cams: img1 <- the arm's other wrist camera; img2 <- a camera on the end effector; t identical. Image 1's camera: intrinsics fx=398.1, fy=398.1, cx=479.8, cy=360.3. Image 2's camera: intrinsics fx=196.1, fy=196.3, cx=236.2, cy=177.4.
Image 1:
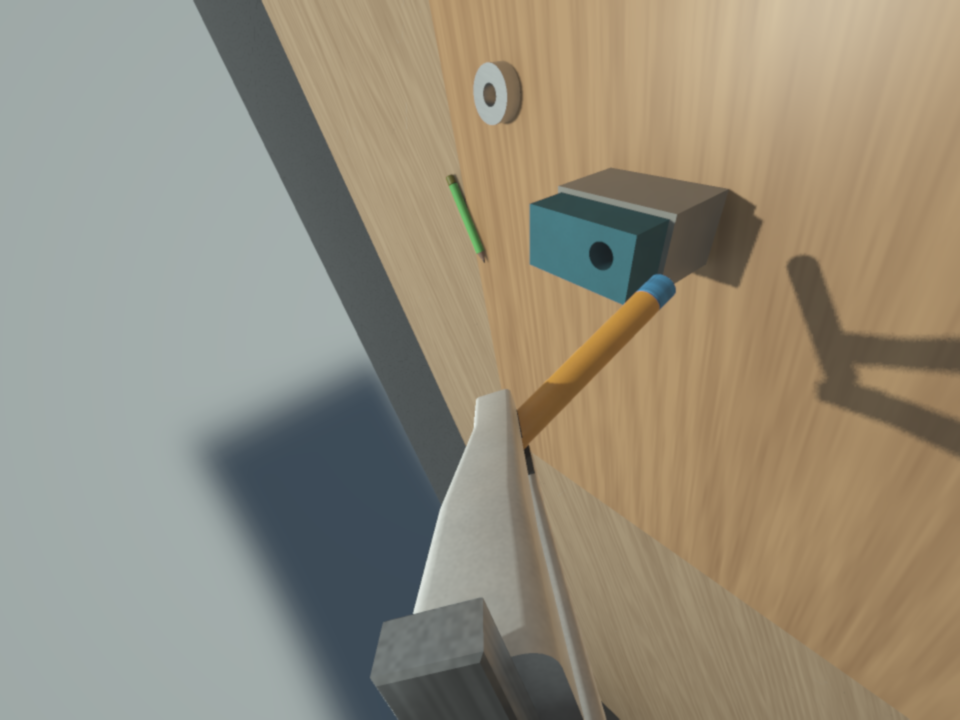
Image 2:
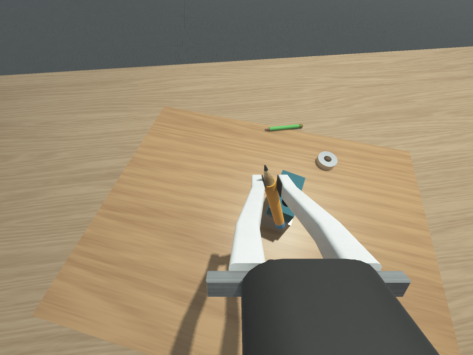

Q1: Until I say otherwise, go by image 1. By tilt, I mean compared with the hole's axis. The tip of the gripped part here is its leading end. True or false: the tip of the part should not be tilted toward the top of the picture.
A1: True
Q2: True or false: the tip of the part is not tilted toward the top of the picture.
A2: False
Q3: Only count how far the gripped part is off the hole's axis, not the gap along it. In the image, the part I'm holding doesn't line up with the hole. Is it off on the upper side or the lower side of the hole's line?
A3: lower
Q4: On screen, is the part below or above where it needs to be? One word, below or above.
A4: below
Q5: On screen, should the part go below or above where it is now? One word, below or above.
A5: above
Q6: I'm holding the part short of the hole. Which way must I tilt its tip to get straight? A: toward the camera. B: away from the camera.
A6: B
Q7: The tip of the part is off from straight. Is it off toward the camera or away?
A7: toward
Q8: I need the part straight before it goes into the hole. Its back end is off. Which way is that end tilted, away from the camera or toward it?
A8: Away from the camera.
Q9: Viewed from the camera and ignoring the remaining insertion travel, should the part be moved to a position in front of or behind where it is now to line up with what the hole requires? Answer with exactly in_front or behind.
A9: behind
